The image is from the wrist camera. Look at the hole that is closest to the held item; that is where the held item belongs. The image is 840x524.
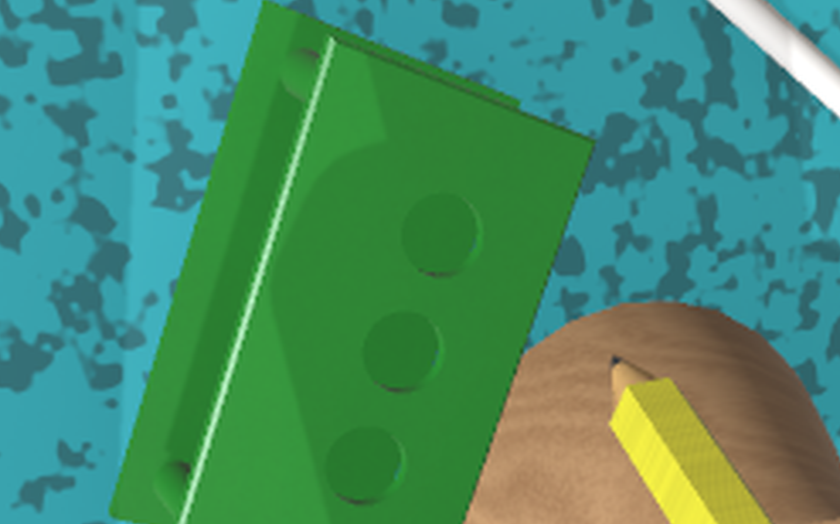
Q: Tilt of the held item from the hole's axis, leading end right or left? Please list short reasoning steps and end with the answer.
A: Leading end at (614, 359)
20 mm back along its center line: (682, 462)
If it were straight, that would be at (713, 428)
The difference has a component of 31.9 px left
At about 11.7 px/mm, that's 31.9 / 11.7 = 2.7 mm
Its rear end leans asin(2.7 / 20) = 8° that way, so its leading end points right
Final answer: Right
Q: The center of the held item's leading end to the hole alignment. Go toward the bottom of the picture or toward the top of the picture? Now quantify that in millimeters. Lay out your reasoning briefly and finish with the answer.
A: Leading end at (614, 359), hole at (442, 235)
Gap along the axis ≈ 42.4 mm
Pushed straight in, it lands at (449, 243)
Its miss has a component of 8.9 px toward the bottom of the picture
Scale that way ≈ 10.01 px/mm
Offset = 8.9 / 10.01 = 0.9 mm
Final answer: Up, 0.9 mm
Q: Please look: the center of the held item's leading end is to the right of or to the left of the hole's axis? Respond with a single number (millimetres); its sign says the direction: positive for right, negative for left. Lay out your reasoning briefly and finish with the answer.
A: Leading end at (614, 359), hole at (442, 235)
Gap along the axis ≈ 42.4 mm
Pushed straight in, it lands at (449, 243)
Its miss has a component of 5.8 px right
Scale that way ≈ 9.74 px/mm
Offset = 5.8 / 9.74 = 0.6 mm
Final answer: 0.6
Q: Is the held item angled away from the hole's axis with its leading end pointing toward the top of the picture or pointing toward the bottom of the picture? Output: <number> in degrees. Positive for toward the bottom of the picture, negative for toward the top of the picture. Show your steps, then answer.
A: Leading end at (614, 359)
20 mm back along its center line: (682, 462)
If it were straight, that would be at (713, 428)
The difference has a component of 28.6 px toward the bottom of the picture
At about 11.92 px/mm, that's 28.6 / 11.92 = 2.4 mm
Its rear end leans asin(2.4 / 20) = 7° that way, so its leading end points toward the top of the picture
Final answer: -7
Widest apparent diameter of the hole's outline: 85 px
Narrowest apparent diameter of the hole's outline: 82 px
